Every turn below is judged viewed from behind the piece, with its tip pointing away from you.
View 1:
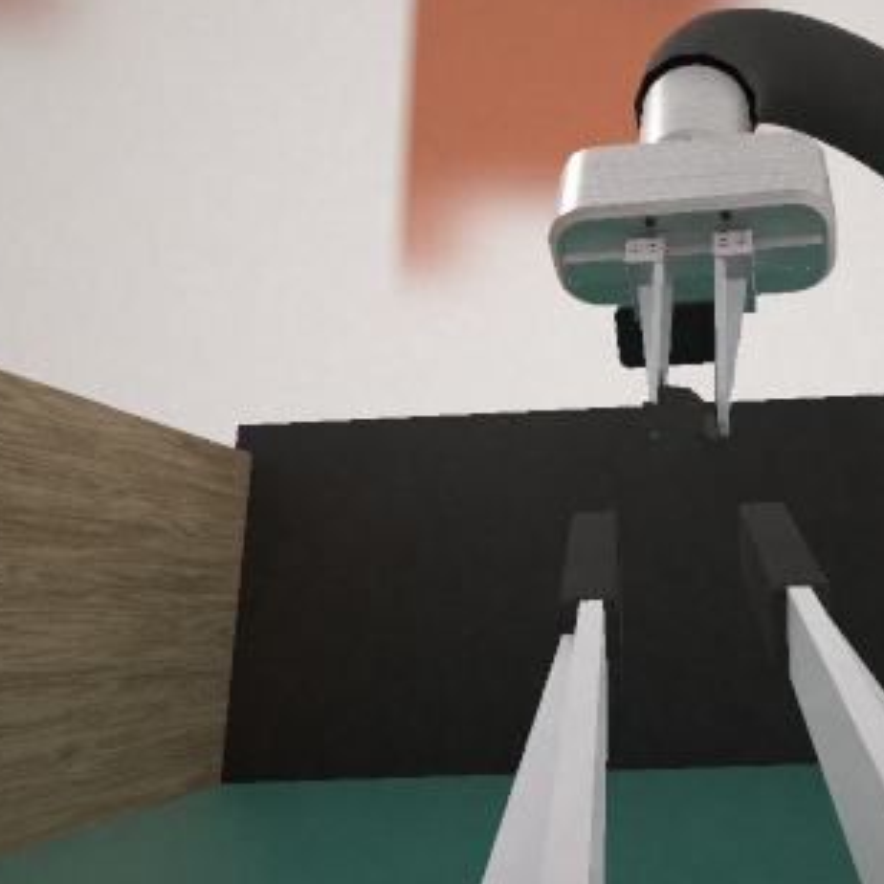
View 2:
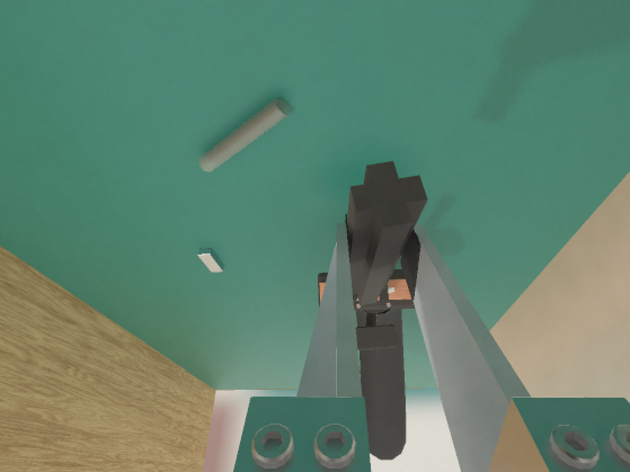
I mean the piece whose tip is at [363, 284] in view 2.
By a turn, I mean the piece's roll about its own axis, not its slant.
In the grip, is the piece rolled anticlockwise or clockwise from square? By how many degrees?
Anticlockwise, 11°
